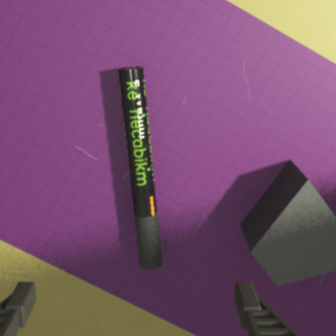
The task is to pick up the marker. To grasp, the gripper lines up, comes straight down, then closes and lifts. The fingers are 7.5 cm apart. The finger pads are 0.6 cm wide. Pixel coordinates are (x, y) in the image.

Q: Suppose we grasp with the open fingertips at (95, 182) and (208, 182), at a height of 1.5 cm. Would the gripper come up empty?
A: Yes.
